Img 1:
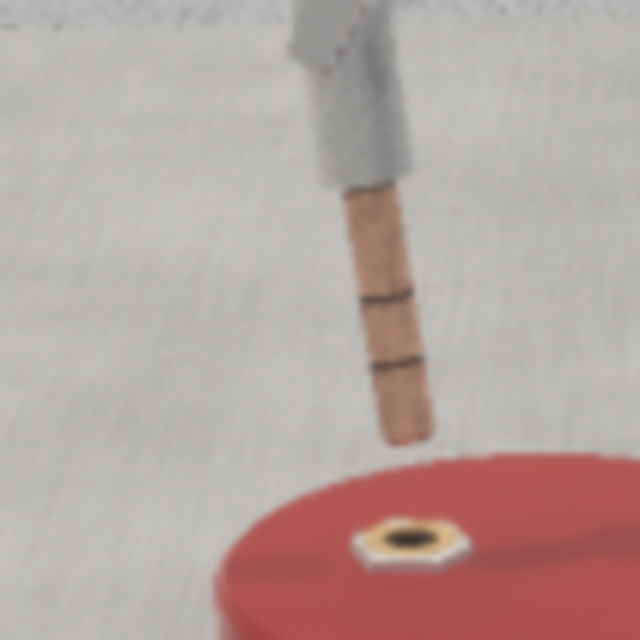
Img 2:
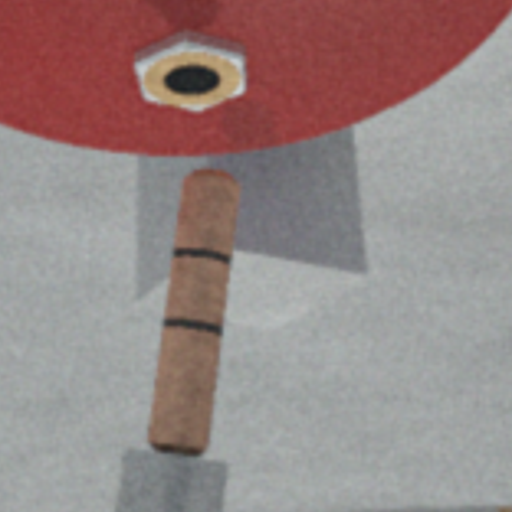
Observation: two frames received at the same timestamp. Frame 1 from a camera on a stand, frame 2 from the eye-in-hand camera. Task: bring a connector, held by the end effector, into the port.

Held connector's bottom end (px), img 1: (409, 442)
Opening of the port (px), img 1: (410, 538)
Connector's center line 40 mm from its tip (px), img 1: (354, 91)
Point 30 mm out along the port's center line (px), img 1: (404, 291)
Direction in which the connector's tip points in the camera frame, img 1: [0.18, 0.95, 0.27]
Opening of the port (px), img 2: (191, 80)
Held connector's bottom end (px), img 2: (212, 175)
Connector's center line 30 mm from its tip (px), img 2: (176, 455)
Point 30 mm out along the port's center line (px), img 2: (196, 328)
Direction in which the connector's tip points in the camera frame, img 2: [0.14, -0.96, 0.23]
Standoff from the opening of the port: 12.8 mm
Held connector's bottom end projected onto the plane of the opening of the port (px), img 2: (210, 76)
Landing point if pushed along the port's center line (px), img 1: (412, 545)
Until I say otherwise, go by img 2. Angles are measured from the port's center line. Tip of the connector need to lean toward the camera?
No
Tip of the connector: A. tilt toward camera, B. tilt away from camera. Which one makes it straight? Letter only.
B
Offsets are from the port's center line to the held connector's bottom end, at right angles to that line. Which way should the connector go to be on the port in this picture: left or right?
left
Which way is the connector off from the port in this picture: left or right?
right
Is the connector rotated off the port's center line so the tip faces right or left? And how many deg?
Right, 8°
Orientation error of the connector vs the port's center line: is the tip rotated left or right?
Right
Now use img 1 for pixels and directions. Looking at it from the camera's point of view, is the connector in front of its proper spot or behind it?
front
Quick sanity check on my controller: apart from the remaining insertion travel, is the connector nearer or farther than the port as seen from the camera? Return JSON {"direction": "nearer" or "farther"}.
{"direction": "nearer"}
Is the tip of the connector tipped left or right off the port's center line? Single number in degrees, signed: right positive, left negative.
+7
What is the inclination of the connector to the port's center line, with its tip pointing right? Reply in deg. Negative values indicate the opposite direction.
+7
